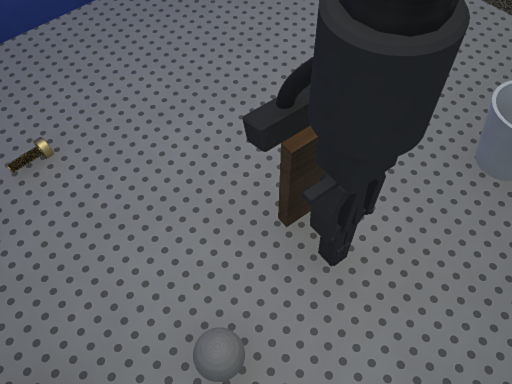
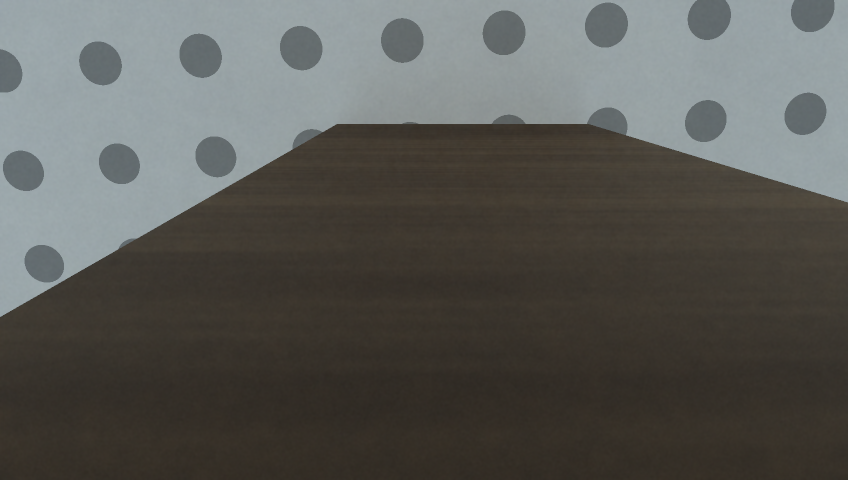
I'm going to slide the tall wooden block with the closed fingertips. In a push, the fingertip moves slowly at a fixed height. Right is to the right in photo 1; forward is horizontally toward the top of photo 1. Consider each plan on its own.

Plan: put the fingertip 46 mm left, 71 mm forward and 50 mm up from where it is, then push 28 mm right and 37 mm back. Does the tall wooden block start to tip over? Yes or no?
Yes

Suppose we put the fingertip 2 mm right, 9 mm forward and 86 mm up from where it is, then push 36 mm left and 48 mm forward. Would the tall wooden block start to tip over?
Yes.

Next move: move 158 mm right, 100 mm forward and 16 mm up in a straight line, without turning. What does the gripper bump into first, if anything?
The cup
